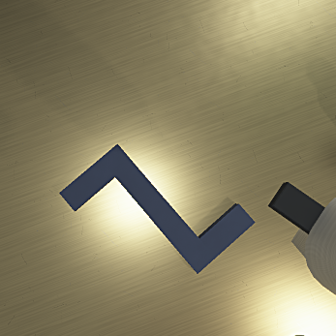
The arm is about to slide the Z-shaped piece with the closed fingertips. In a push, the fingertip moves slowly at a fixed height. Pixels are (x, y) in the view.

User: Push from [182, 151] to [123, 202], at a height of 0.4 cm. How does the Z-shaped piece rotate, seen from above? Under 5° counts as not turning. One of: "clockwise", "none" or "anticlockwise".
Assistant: anticlockwise
